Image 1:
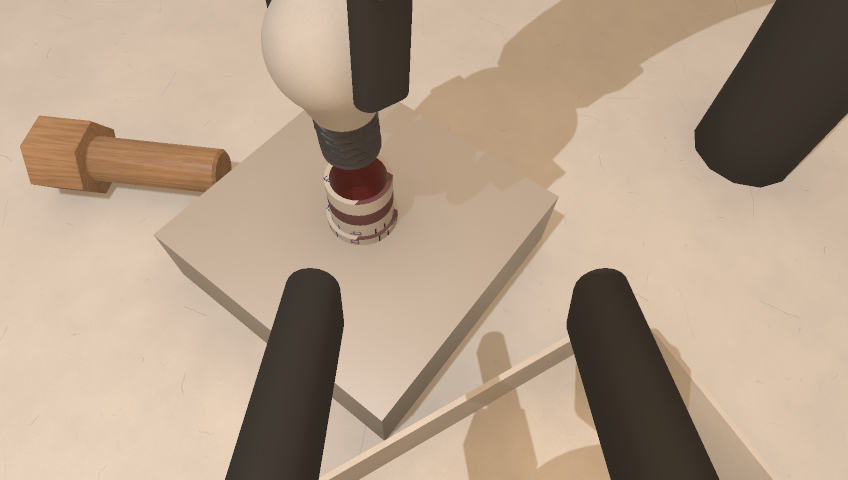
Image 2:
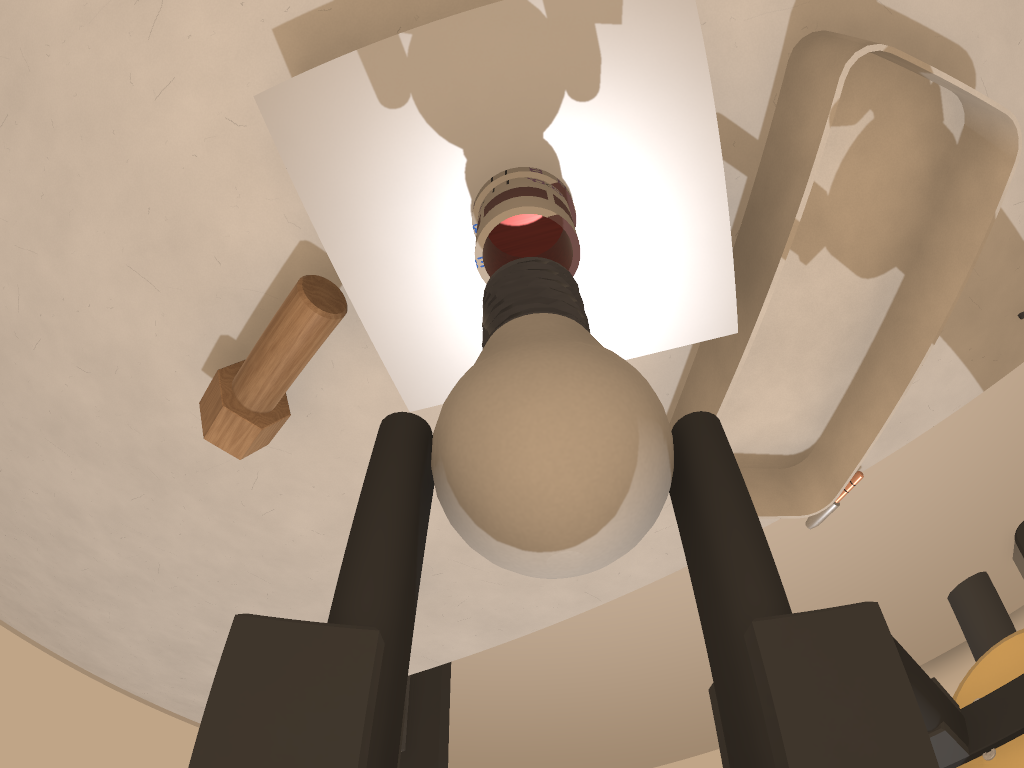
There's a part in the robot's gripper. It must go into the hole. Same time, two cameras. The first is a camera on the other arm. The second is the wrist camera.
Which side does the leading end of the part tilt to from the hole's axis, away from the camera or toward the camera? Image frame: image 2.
toward
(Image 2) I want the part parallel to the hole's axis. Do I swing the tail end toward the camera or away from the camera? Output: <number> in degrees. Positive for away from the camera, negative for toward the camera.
-3
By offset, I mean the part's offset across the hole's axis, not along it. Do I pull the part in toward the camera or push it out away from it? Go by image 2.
Pull it in toward the camera, 1 mm.
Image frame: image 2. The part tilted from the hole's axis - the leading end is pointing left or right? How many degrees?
left, 1°
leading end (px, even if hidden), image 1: (351, 146)
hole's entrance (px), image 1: (358, 176)
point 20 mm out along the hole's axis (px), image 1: (354, 147)
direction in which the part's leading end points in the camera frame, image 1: [0.00, 0.46, 0.89]
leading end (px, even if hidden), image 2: (530, 297)
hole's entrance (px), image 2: (527, 255)
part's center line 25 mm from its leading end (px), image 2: (539, 357)
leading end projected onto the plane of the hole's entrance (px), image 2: (527, 260)
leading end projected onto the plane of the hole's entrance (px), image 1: (355, 177)
